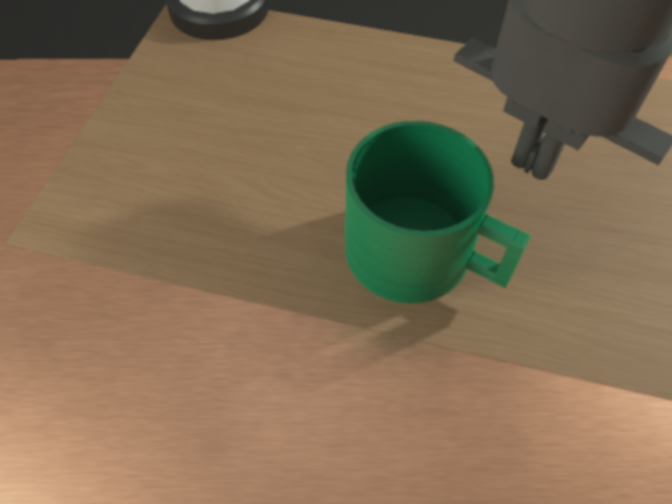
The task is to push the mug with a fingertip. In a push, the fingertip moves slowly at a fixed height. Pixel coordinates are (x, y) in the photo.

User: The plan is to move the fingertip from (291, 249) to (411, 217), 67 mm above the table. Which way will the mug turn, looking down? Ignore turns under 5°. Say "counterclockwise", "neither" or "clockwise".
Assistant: counterclockwise
